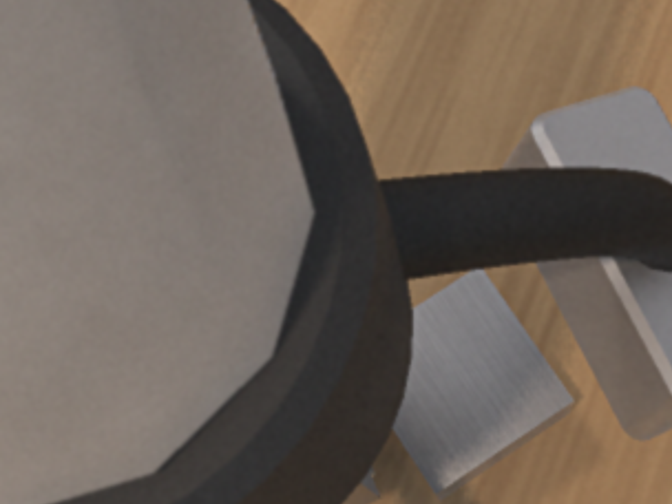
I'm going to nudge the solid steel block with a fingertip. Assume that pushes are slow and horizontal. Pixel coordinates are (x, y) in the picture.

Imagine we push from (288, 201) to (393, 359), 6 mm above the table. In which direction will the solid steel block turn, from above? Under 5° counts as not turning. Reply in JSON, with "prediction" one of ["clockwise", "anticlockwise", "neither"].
{"prediction": "anticlockwise"}
